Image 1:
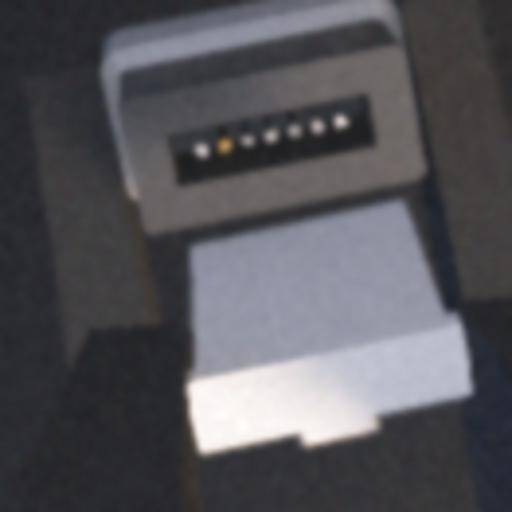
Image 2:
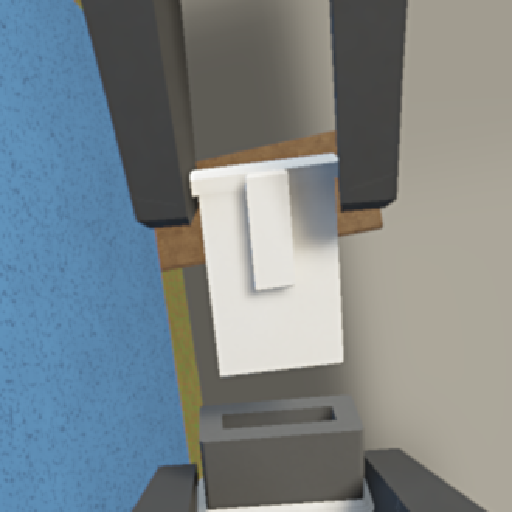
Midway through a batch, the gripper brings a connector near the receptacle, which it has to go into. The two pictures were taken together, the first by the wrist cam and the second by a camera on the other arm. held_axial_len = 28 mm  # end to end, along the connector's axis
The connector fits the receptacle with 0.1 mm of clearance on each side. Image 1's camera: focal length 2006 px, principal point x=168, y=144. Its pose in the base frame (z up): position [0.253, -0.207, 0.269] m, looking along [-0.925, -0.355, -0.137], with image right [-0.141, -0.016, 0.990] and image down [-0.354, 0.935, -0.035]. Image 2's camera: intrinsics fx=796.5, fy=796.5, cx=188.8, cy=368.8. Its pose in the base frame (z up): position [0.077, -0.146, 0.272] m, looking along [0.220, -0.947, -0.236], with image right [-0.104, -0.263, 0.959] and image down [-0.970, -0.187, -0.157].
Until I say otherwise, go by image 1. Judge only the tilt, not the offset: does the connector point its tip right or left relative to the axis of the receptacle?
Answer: Right
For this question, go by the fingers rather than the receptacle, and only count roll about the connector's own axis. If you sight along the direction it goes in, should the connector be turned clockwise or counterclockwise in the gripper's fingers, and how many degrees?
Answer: Clockwise, 9 degrees
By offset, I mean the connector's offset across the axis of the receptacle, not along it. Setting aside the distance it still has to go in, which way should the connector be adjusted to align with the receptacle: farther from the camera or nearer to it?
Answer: Nearer
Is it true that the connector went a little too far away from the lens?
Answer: Yes
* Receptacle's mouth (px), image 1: x=272, y=140
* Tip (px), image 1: x=302, y=248
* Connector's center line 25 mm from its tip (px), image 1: x=326, y=372
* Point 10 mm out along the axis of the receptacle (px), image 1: x=281, y=172
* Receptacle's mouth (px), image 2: x=277, y=417
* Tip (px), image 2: x=280, y=363
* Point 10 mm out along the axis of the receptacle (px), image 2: x=274, y=358
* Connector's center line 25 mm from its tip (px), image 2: x=265, y=188
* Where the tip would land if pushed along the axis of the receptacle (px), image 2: x=284, y=436
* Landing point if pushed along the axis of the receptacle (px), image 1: x=290, y=206
